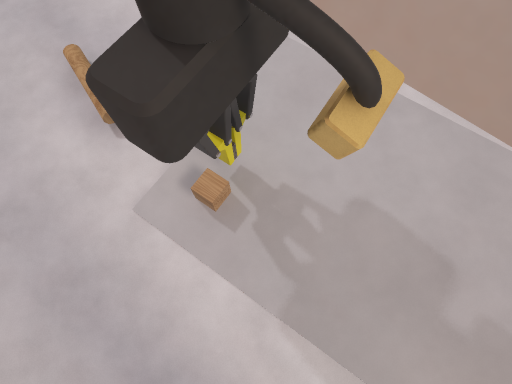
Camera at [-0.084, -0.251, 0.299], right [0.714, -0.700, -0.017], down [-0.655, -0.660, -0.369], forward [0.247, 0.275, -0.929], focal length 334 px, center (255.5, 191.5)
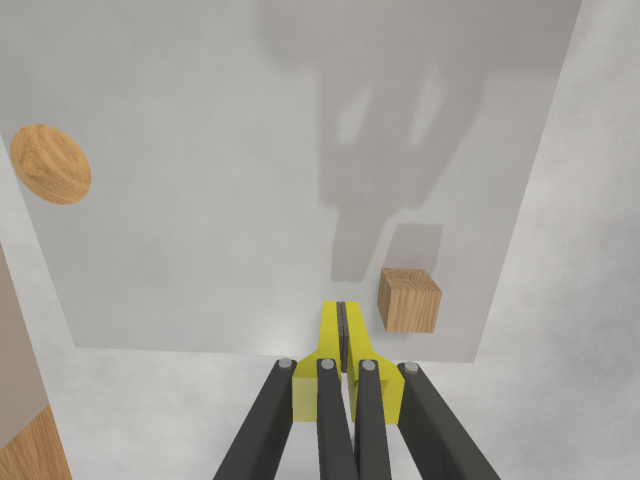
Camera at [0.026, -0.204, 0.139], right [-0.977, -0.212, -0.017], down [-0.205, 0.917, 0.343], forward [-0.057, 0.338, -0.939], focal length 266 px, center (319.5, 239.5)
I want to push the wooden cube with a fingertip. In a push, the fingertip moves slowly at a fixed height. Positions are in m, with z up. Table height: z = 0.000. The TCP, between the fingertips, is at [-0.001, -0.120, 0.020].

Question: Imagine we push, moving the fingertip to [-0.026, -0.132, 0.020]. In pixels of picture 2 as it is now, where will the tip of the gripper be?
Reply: [391, 310]

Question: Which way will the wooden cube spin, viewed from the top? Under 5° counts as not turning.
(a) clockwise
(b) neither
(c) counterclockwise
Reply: b

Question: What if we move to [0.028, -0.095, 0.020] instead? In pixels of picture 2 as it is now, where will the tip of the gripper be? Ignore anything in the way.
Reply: [279, 345]

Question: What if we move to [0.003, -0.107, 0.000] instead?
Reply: [326, 315]

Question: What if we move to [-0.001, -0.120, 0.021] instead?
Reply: [339, 319]

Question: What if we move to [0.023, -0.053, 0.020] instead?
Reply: [276, 401]
